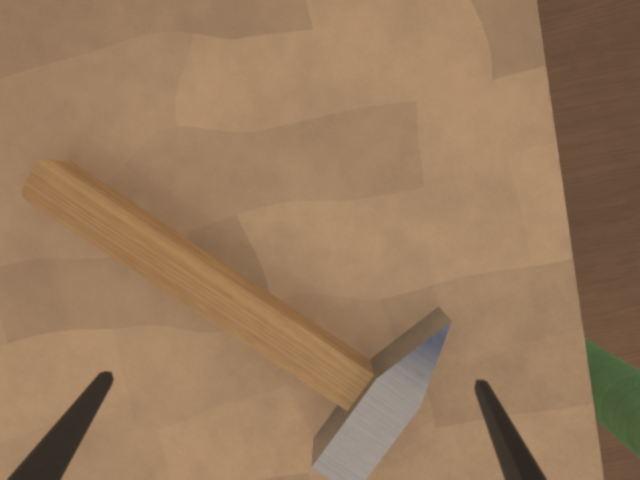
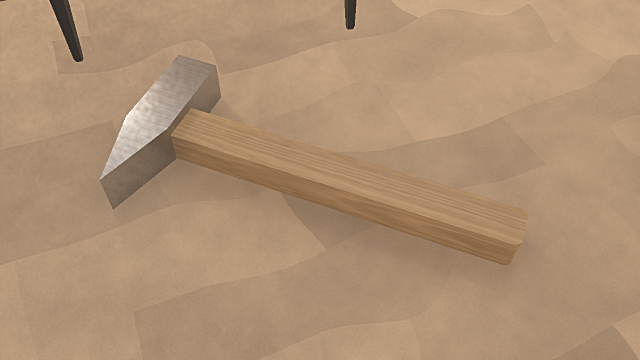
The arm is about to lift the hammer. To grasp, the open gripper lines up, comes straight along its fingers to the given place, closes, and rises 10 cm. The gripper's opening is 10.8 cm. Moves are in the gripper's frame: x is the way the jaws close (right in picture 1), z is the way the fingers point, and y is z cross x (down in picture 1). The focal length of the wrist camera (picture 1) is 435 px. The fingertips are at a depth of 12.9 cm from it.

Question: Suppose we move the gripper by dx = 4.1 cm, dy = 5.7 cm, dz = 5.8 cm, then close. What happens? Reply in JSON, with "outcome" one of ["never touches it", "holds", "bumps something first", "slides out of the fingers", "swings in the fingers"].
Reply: {"outcome": "never touches it"}

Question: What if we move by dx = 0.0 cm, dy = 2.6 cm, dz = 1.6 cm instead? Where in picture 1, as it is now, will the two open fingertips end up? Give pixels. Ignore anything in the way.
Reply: (148, 395) and (449, 402)
